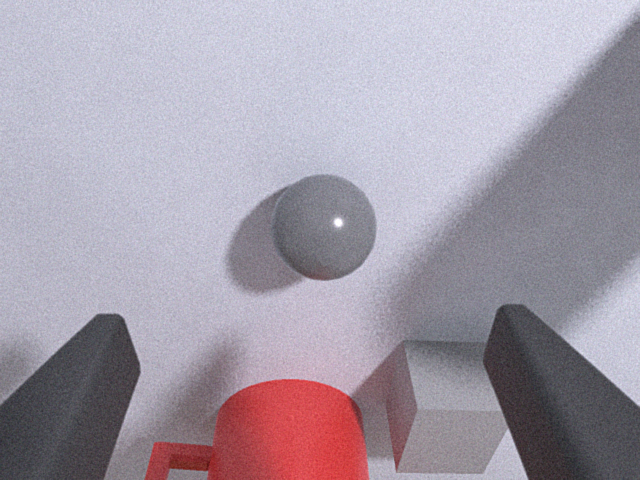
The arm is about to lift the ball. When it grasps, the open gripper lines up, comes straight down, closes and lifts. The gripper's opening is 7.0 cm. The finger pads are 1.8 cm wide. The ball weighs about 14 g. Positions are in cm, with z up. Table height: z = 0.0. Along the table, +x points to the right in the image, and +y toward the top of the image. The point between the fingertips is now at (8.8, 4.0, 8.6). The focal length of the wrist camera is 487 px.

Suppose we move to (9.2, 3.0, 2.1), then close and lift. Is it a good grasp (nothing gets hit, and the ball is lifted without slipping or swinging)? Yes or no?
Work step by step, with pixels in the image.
Open fingertips: (210, 204) and (431, 200)
Their height above the table: 2.1 cm
Way in: clear.
The fingers overlap it by 1.4 cm from their tips.
Width at the pads: 3.2 cm
Once gripped, the pads press on it about 20° from head-on.
Weight: about 14 g
Center of mass: (323, 227), 1.0 cm horizontally from the middle of where it's gripped
The pads can hold that.
Answer: Yes
